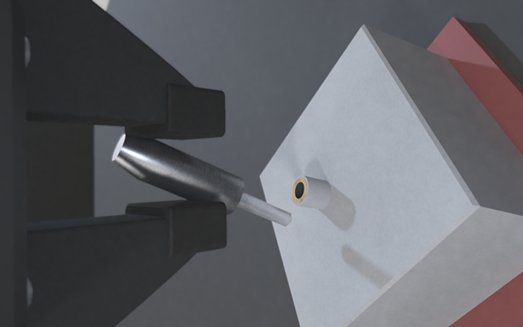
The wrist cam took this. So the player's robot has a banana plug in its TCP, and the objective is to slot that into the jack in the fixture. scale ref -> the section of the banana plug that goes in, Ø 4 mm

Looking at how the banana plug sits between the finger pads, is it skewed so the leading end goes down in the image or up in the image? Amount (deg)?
down, 23.3°
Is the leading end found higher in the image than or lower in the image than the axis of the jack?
lower
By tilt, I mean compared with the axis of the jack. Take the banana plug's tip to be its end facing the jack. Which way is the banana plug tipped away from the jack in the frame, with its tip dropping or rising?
dropping
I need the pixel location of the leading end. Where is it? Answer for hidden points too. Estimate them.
(288, 220)
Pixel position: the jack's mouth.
(299, 190)
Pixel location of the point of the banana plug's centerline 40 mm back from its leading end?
(155, 163)
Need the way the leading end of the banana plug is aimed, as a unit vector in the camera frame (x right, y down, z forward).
[0.82, 0.39, 0.42]
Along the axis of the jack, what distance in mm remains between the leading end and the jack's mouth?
1.6 mm
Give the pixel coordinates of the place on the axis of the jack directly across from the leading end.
(294, 189)
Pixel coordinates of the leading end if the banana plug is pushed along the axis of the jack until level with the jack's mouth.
(293, 221)
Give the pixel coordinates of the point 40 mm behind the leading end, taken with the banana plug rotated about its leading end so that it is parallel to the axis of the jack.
(146, 196)
